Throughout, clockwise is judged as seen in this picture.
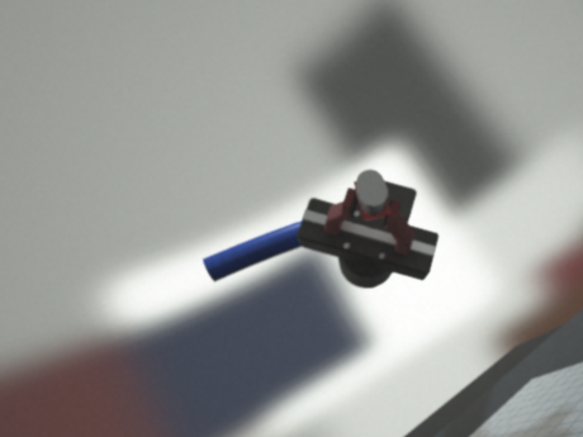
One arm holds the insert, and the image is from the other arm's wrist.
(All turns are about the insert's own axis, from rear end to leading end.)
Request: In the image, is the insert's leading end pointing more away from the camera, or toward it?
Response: Toward
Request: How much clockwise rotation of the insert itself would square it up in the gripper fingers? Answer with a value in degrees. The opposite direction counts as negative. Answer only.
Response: 30.5
